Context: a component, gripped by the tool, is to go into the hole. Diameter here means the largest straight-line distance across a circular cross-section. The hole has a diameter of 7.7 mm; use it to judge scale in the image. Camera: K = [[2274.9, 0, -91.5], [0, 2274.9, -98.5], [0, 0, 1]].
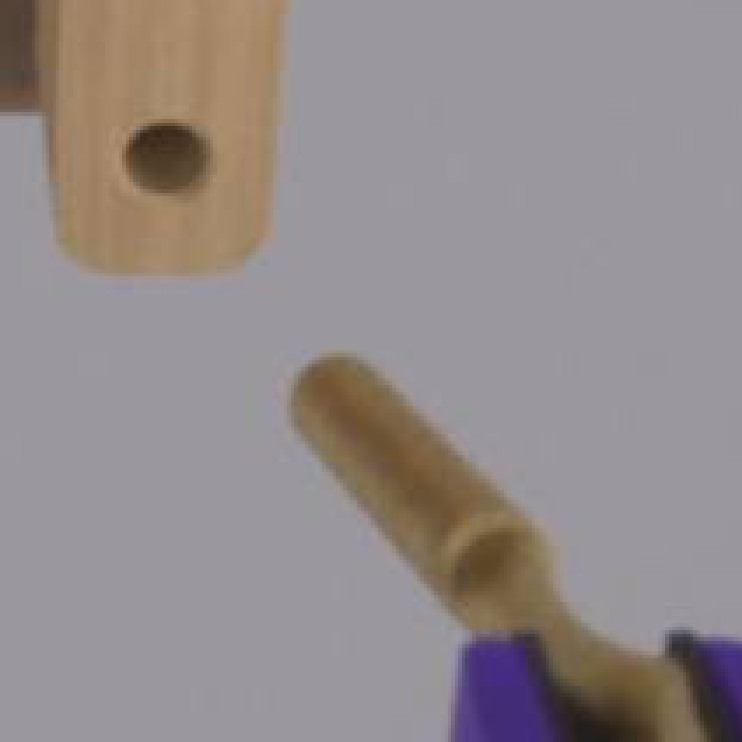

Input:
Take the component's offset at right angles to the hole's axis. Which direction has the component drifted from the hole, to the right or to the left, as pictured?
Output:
It has drifted to the right.
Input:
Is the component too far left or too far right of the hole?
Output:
right
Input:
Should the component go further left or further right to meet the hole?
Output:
left
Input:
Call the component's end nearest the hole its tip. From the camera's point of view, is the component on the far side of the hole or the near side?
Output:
The near side
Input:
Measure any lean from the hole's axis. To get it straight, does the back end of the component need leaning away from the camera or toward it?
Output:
Away from the camera
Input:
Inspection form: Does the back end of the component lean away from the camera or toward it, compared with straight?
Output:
The back end leans 16° toward the camera.
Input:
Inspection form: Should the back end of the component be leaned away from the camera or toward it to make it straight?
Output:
The back end should be leaned 16° away from the camera.
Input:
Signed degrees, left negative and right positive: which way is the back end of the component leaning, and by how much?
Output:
+11°
